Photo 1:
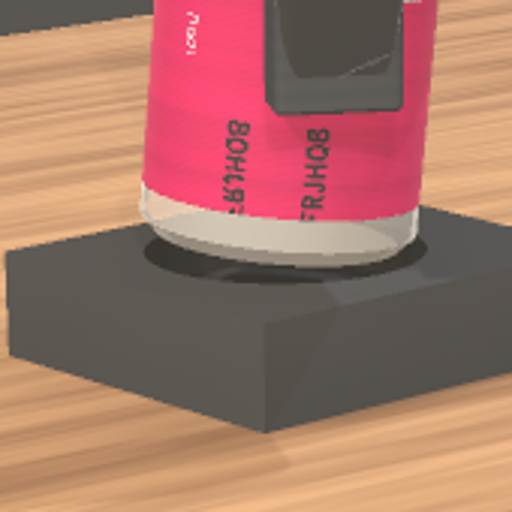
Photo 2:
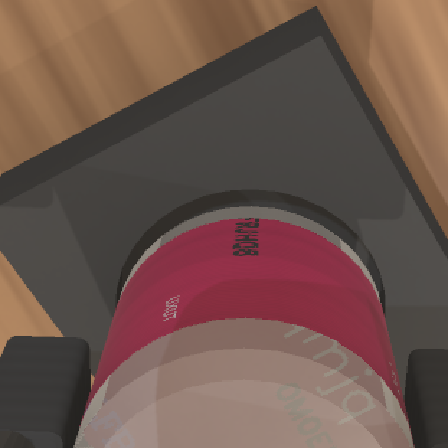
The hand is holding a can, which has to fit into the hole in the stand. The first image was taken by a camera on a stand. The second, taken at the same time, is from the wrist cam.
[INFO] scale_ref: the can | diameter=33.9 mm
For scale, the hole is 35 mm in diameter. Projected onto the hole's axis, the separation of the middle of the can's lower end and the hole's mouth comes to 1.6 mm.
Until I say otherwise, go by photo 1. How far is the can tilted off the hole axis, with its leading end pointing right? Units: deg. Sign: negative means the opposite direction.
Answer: -5
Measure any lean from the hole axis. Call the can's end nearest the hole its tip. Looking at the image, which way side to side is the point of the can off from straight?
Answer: Left
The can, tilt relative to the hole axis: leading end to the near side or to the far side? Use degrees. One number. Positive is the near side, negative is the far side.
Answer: 1
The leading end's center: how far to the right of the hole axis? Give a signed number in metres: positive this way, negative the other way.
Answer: -0.001
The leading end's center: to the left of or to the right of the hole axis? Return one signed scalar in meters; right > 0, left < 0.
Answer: -0.001
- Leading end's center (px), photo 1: [277, 237]
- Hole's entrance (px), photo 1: [285, 249]
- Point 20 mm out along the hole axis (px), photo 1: [283, 85]
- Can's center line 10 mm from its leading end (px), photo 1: [283, 155]
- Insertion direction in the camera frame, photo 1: [0.01, 0.91, 0.41]
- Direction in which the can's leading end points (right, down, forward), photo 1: [-0.08, 0.92, 0.39]
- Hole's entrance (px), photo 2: [250, 311]
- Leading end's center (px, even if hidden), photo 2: [250, 324]
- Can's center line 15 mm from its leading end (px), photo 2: [248, 386]
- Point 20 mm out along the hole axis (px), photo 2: [247, 408]
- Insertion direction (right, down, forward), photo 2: [-0.01, -0.36, 0.93]
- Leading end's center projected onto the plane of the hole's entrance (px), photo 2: [250, 317]
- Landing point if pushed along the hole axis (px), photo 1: [277, 250]
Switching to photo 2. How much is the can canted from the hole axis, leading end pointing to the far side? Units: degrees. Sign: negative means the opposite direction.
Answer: 5
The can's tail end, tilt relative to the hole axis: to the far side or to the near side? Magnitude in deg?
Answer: 5° to the near side
